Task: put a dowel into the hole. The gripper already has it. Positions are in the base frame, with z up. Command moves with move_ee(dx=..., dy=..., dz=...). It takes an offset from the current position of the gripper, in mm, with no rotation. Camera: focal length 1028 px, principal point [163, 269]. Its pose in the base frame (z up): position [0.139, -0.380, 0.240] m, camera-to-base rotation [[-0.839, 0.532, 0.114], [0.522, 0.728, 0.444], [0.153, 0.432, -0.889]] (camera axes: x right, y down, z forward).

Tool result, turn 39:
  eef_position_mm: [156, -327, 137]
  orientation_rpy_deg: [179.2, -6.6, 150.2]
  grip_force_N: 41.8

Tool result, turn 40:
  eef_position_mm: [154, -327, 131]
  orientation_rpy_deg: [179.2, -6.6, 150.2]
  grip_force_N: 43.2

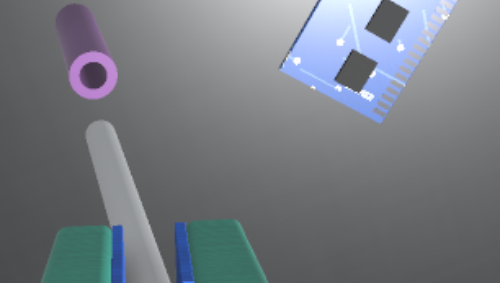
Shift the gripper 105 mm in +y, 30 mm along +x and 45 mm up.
move_ee(dx=30, dy=105, dz=45)

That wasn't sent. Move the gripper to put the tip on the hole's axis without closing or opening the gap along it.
move_ee(dx=-2, dy=1, dz=0)

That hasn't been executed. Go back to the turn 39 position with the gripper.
move_ee(dx=2, dy=0, dz=6)
